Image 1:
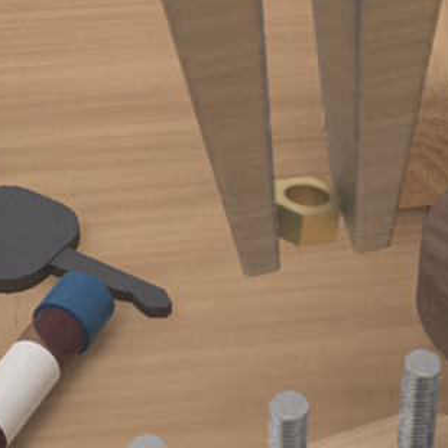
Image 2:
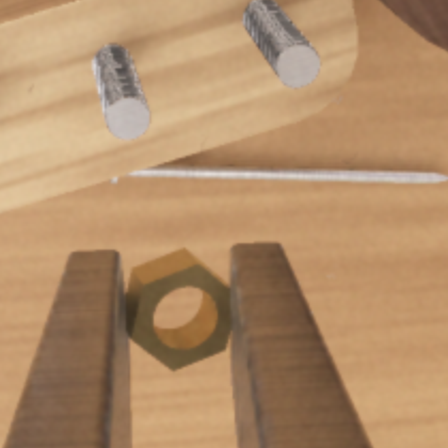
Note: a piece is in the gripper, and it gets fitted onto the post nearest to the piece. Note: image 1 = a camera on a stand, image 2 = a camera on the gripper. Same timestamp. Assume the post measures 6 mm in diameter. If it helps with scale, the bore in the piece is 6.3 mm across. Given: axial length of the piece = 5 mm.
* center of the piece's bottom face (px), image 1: (302, 228)
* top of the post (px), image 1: (289, 403)
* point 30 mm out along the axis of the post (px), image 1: (294, 251)
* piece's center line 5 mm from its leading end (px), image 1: (306, 195)
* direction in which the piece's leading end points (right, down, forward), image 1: [-0.12, 0.92, 0.38]
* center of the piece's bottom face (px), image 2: (171, 299)
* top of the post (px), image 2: (128, 119)
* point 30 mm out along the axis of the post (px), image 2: (158, 226)
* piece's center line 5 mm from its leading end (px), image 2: (185, 318)
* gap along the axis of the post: 38 mm
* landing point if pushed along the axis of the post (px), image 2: (131, 149)
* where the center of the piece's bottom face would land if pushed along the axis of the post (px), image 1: (295, 423)
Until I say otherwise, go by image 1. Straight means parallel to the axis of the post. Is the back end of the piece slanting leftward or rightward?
It slants rightward.
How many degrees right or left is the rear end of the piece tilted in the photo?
5° right.
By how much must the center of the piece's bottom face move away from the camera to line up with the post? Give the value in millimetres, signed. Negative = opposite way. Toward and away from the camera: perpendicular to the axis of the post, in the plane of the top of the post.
+4
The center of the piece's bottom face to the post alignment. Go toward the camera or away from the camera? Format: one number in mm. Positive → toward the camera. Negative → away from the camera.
-4
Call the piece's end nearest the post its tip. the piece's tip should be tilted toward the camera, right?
no
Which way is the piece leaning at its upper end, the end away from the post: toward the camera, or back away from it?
Back away from it
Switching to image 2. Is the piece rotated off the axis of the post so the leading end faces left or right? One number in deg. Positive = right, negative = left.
-9
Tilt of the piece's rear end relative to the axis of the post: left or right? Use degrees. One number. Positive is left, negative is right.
-9
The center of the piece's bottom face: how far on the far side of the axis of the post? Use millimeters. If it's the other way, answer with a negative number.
+4
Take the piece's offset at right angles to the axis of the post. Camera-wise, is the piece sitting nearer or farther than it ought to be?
farther
